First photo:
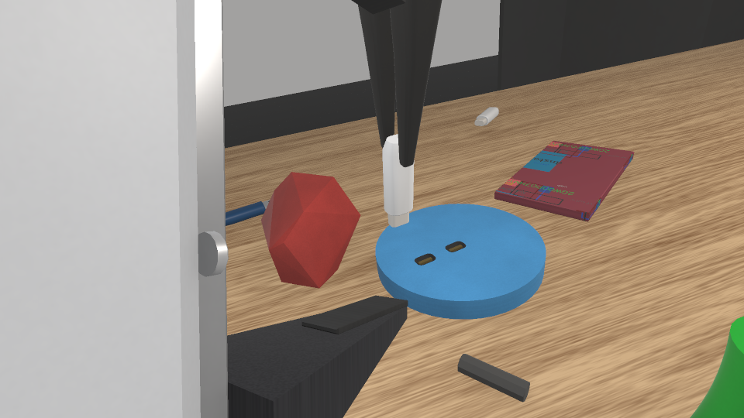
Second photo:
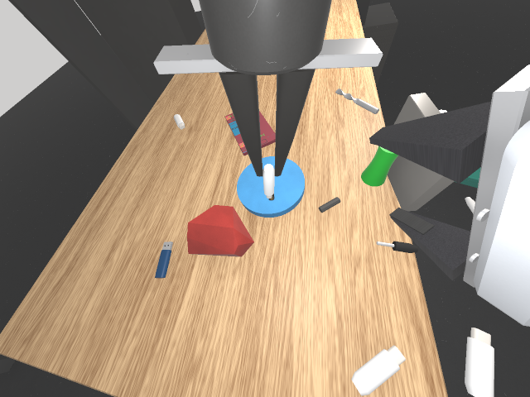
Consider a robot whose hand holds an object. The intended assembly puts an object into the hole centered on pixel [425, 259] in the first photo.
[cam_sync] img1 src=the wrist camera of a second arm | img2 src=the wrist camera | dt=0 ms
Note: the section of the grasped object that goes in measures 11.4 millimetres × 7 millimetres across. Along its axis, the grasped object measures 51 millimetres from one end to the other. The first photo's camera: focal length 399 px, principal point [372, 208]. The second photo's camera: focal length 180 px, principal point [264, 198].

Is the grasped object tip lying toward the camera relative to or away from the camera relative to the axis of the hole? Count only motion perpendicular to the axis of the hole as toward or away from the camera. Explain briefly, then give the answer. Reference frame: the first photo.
The first photo: tip at [398, 221], hole at [425, 259]
The second photo: tip at [269, 194], hole at [271, 196]
Let g be the gap along the axis, d the offset away from the first photo's camera, and s the offset to the right in the first photo
s ≈ -13.4 mm
In the first photo it looks 21.2 mm out along the axis: 0.8 g + 0.6 d + 0.02 s = 21.2
In the second photo it looks -1.9 mm across the axis (right is positive): -0.75 d + 0.67 s = -1.9
Solving: g = 33.9 mm, d = -9.4 mm
=> Toward

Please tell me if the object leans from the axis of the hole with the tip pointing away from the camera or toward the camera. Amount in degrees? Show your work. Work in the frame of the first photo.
Tip at [398, 221]
30 mm back along its center line: [398, 175]
If it were straight, that would be at [393, 172]
The difference has a component of 3.0 px toward the camera
At about 0.82 px/mm, that's 3.0 / 0.82 = 3.7 mm
Its top leans asin(3.7 / 30) = 7° that way, so its tip points away from the camera
=> 7 degrees away

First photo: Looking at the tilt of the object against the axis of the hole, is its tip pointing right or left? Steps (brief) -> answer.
Tip at [398, 221]
30 mm back along its center line: [398, 175]
If it were straight, that would be at [393, 172]
The difference has a component of 4.7 px right
At about 1.96 px/mm, that's 4.7 / 1.96 = 2.4 mm
Its top leans asin(2.4 / 30) = 5° that way, so its tip points left
=> Left
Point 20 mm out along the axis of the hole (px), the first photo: [423, 231]
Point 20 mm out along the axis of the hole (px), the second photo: [269, 189]
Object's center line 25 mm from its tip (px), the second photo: [268, 183]
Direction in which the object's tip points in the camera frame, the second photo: [0.03, 0.50, 0.87]
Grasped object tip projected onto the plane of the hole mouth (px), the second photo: [272, 206]
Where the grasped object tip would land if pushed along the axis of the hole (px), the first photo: [403, 270]
